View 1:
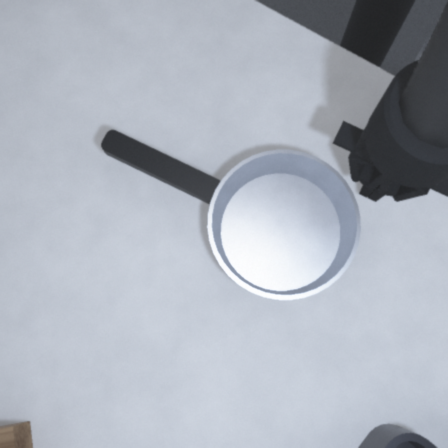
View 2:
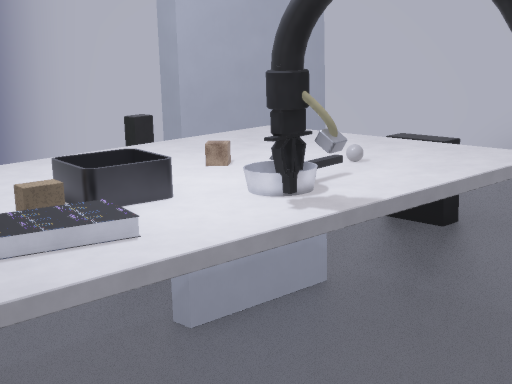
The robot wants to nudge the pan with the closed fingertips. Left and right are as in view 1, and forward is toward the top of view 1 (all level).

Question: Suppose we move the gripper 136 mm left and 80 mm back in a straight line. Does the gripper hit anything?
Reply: Yes
